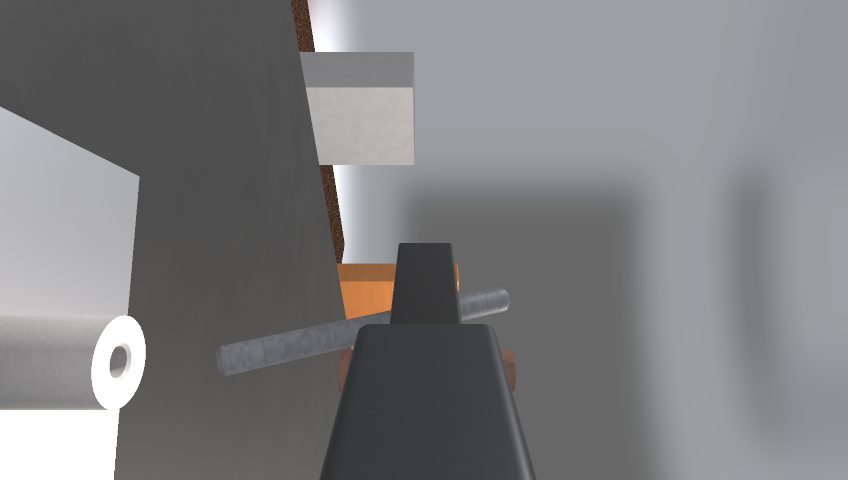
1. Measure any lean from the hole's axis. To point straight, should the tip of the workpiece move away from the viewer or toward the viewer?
away

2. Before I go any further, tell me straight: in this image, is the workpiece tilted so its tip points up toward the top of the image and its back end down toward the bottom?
No
